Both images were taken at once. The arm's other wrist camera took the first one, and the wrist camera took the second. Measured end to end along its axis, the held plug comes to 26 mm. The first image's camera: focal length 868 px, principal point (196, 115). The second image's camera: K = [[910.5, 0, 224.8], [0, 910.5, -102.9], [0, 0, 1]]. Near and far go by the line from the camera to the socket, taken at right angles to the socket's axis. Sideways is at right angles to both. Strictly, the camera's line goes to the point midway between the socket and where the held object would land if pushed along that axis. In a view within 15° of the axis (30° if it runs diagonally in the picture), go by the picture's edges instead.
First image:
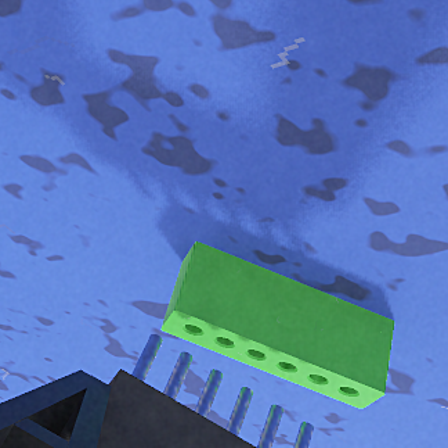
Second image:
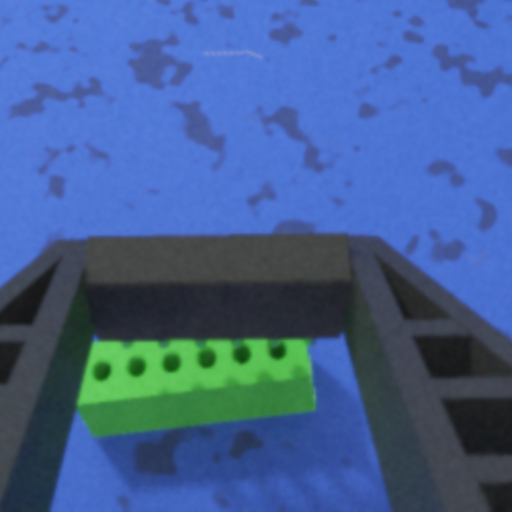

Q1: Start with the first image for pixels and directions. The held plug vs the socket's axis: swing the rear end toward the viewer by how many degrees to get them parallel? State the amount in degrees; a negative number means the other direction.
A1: -7
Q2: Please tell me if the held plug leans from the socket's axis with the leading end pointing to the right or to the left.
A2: Right
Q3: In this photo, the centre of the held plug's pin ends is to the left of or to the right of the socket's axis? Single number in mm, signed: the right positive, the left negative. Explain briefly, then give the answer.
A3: Leading end at (232, 382), socket at (271, 361)
Gap along the axis ≈ 5.4 mm
Pushed straight in, it lands at (240, 348)
Its miss has a component of 32.8 px to the left
Scale that way ≈ 6.76 px/mm
Offset = 32.8 / 6.76 = 4.9 mm
Answer: -4.9
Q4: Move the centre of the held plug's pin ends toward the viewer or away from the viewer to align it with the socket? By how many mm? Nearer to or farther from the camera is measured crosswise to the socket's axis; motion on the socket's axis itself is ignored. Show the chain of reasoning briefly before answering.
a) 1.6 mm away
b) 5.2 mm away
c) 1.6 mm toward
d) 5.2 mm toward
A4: The first image: leading end at (232, 382), socket at (271, 361)
The second image: leading end at (219, 340), socket at (189, 360)
Let g be the gap along the axis, d the offset away from the first image's camera, and s the offset to the right in the first image
s ≈ -4.8 mm
In the first image it looks 4.3 mm out along the axis: 0.91 g + 0.4 d + 0.01 s = 4.3
In the second image it looks 0.6 mm out along the axis: 0.43 g + 0.9 d + 0.07 s = 0.6
Solving: g = 5.5 mm, d = -1.6 mm
Answer: a
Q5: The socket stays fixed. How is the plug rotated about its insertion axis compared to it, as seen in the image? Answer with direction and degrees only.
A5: clockwise 3 degrees
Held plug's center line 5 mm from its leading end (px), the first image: (220, 412)
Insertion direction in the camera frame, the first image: [0.26, -0.75, 0.61]
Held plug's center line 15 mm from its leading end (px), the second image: (218, 296)
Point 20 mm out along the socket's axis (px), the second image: (163, 292)
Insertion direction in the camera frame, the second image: [0.14, 0.76, 0.63]
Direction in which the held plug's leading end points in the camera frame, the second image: [0.00, 0.71, 0.70]
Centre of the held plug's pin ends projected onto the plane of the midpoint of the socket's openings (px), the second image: (224, 357)
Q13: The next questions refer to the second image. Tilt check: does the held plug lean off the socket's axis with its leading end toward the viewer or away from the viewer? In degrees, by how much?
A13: 7° away
